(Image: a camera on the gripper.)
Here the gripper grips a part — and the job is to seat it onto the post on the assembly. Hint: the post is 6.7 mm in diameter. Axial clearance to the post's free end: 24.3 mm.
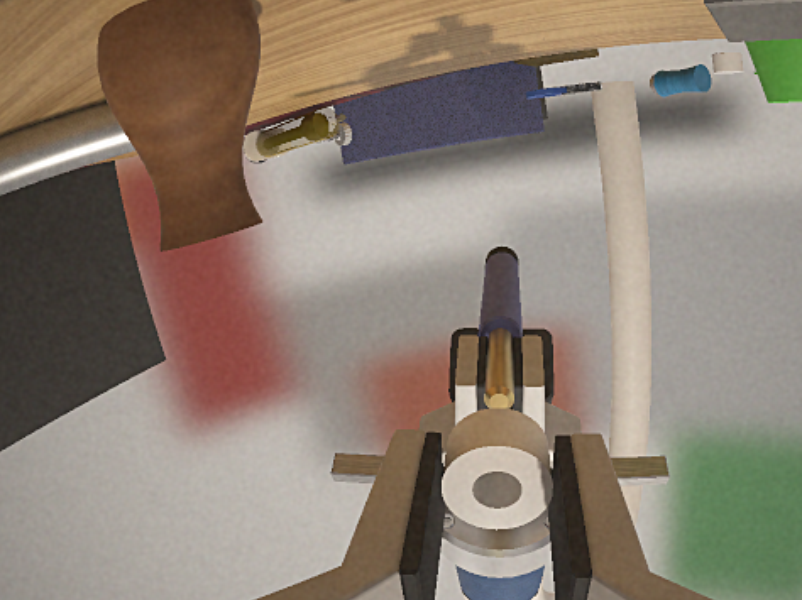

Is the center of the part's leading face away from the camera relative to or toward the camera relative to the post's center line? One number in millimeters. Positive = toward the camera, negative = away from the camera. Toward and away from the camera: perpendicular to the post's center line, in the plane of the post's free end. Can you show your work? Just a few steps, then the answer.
Leading end at (497, 449), post at (499, 401)
Gap along the axis ≈ 24.3 mm
Pushed straight on, it lands at (499, 378)
Its miss has a component of 23.0 px toward the camera
Scale that way ≈ 3.91 px/mm
Offset = 23.0 / 3.91 = 5.9 mm
So: 5.9
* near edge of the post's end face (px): (499, 393)
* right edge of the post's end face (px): (508, 402)
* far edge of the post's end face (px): (498, 409)
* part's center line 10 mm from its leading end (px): (497, 486)
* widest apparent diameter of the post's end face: 19 px
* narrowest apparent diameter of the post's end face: 16 px
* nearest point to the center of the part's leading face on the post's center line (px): (497, 474)
